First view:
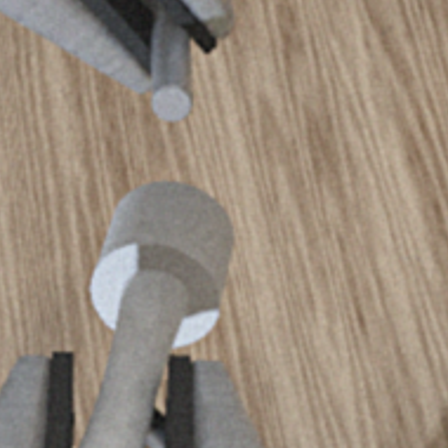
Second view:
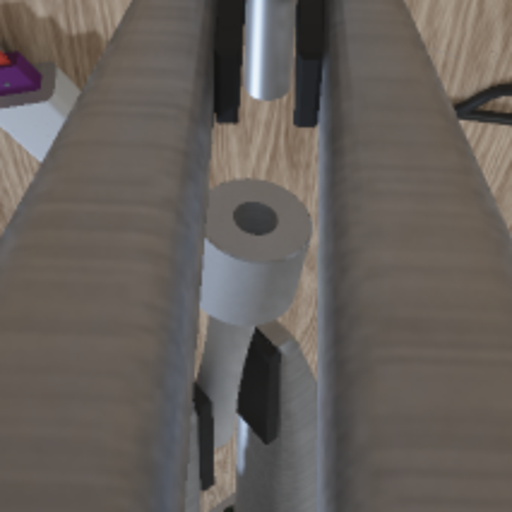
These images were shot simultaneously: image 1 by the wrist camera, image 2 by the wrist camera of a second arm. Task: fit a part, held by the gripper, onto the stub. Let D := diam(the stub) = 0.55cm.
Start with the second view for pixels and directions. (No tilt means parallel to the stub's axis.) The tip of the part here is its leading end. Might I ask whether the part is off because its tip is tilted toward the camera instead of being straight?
No
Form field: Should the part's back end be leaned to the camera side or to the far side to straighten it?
The back end should be leaned 7° to the far side.
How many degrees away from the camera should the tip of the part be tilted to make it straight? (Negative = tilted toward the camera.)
-7°
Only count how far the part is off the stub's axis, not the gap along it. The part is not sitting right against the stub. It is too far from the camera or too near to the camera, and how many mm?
Too far from the camera, by 0.9 mm.
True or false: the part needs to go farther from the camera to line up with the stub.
False
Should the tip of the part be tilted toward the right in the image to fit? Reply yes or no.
no
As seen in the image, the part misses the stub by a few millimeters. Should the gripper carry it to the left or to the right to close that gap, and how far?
To the right, 0.8 mm
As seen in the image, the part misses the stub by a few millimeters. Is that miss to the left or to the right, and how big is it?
To the left, 0.8 mm
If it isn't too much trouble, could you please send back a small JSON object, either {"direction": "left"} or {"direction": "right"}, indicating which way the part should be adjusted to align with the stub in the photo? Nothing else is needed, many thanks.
{"direction": "right"}
